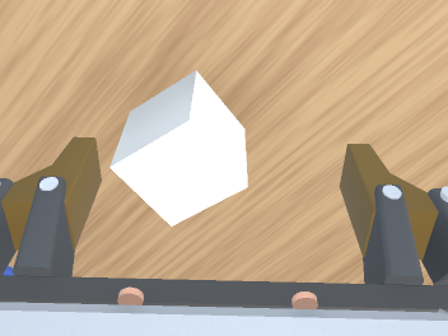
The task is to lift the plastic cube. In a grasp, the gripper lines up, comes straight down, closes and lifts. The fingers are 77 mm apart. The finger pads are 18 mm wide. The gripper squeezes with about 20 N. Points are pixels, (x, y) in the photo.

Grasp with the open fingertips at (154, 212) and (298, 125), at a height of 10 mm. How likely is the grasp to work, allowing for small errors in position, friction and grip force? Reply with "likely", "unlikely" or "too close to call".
too close to call
